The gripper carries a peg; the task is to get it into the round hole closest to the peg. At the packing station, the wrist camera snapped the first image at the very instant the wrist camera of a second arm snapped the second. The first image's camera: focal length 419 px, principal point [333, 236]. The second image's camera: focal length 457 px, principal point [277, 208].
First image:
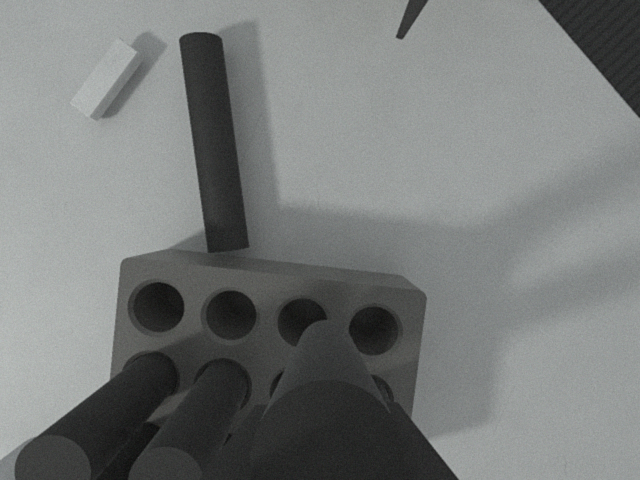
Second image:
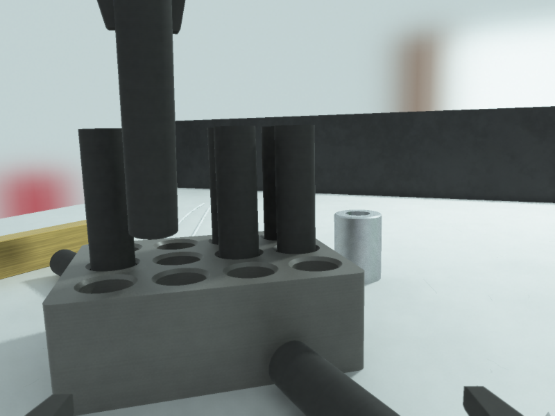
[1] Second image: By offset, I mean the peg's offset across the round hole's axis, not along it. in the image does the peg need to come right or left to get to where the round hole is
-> right
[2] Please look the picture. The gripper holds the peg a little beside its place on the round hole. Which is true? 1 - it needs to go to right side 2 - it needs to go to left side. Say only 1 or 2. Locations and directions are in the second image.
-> 1
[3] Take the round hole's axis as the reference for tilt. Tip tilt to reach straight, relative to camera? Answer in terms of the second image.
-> 9.8° toward the camera.
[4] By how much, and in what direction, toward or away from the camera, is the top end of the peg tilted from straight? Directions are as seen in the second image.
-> 9.8° toward the camera
